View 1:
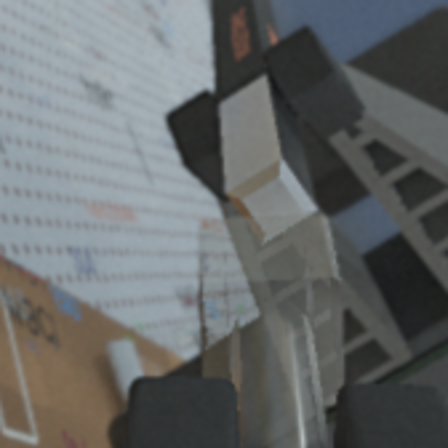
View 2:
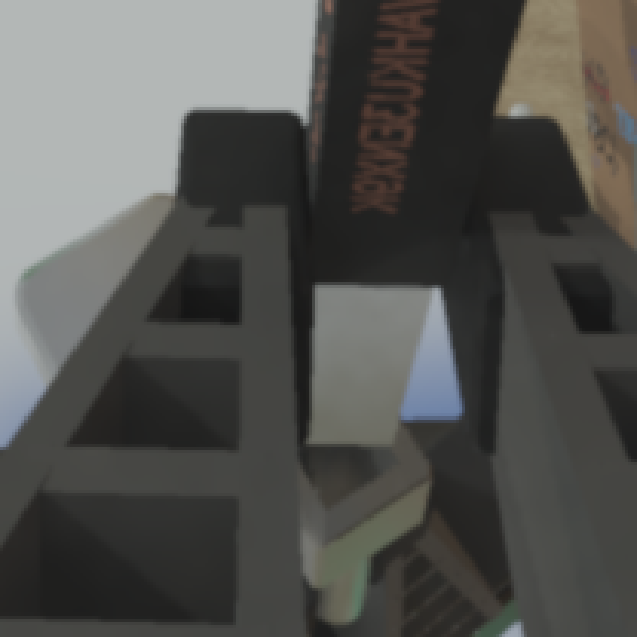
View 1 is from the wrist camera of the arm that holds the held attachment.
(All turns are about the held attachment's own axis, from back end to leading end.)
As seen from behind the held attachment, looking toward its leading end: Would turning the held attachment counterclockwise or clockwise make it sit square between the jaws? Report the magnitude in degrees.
clockwise, 5.1 degrees
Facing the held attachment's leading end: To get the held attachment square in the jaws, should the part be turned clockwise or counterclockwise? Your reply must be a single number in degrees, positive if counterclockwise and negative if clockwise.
5.1
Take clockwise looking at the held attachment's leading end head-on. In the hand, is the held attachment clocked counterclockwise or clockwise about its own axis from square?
clockwise
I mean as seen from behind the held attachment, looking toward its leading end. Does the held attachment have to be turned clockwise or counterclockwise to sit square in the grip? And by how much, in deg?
clockwise, 5.1 degrees
